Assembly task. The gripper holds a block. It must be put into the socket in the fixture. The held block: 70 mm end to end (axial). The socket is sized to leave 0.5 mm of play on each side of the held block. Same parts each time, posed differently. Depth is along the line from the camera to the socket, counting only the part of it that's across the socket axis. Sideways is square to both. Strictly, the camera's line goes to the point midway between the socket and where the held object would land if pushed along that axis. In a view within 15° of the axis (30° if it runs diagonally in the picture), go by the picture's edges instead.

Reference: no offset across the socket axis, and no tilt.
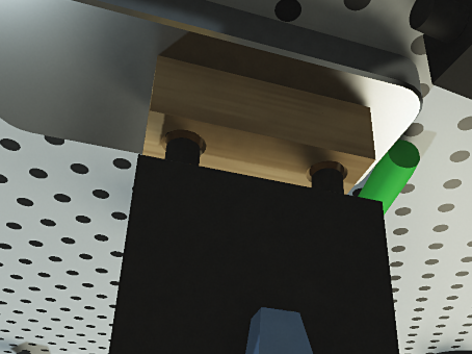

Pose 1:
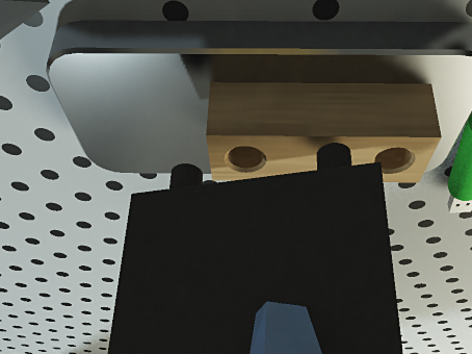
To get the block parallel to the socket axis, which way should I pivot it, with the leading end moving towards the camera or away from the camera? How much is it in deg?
0°
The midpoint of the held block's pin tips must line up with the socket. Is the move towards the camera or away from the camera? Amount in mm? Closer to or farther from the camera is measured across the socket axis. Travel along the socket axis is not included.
2.8 mm away
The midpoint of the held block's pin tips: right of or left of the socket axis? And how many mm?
16.3 mm left
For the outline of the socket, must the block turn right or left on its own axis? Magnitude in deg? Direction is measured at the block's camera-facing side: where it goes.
13° right
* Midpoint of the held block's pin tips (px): (257, 162)
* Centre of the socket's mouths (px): (319, 160)
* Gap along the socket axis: 2.1 mm

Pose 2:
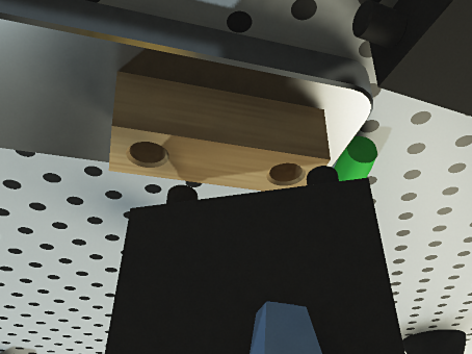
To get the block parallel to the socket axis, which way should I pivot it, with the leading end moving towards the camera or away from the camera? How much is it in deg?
11° towards
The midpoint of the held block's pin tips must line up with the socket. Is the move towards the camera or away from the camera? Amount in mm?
2.7 mm towards
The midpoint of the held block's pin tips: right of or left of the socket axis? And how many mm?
8.7 mm right
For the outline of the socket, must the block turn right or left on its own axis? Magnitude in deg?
26° right
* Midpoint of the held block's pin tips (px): (251, 185)
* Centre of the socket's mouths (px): (219, 165)
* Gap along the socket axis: 5.0 mm

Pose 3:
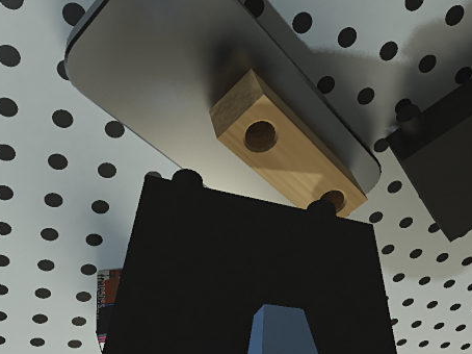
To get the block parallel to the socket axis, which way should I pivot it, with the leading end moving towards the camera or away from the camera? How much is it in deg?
1° away
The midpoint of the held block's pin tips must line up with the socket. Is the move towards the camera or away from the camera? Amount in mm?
14.9 mm away
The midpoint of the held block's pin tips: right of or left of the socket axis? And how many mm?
14.9 mm left
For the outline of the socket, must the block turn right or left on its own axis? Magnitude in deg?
33° right
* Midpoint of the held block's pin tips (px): (256, 194)
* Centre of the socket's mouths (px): (299, 171)
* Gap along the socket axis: 21.0 mm

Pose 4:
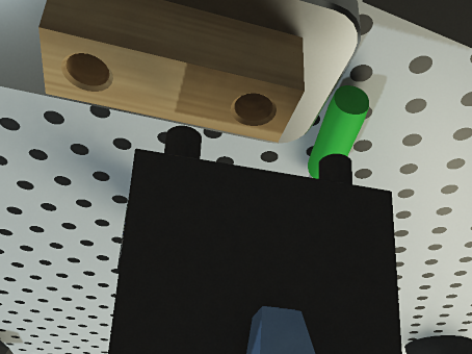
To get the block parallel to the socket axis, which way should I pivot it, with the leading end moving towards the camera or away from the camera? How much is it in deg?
7° away
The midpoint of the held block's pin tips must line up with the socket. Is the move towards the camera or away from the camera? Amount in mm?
9.5 mm towards
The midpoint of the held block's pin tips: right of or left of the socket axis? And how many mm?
22.5 mm right
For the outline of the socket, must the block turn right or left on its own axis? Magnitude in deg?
1° right
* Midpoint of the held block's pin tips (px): (262, 148)
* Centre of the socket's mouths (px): (173, 92)
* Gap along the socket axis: 6.8 mm

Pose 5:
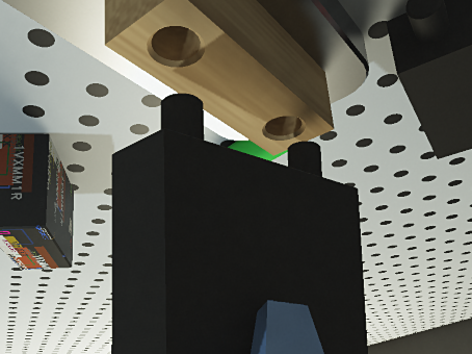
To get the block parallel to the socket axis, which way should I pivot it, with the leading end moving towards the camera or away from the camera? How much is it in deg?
10° away
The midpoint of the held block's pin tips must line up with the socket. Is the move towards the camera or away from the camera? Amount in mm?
3.8 mm towards
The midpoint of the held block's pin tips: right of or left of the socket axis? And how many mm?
2.2 mm right
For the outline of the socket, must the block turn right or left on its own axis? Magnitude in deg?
9° right
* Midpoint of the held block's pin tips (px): (250, 126)
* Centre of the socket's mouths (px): (237, 93)
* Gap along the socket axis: 6.5 mm

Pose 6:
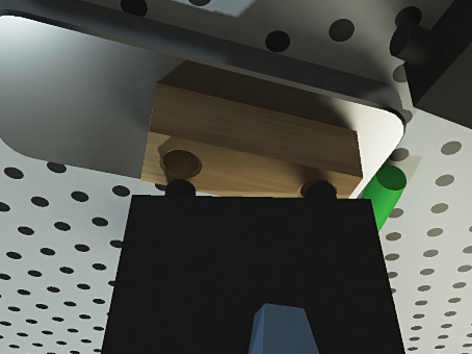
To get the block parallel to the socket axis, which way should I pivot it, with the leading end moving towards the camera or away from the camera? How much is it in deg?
7° towards
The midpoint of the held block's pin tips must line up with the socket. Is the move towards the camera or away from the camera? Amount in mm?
3.8 mm towards
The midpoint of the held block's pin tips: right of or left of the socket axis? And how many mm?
0.1 mm left
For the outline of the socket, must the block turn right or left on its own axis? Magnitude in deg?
15° right
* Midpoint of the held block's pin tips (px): (250, 190)
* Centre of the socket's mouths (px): (251, 179)
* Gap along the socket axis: 0.9 mm

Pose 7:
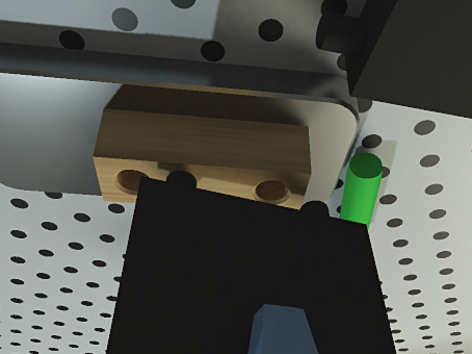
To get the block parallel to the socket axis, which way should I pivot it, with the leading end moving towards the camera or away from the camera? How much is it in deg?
10° towards
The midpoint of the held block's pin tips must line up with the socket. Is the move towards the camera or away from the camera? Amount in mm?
0.4 mm towards
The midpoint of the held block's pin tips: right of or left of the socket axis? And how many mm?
13.4 mm right
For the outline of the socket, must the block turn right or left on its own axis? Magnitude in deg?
11° left
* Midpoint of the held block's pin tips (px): (249, 196)
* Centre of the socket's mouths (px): (203, 188)
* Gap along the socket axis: 1.7 mm
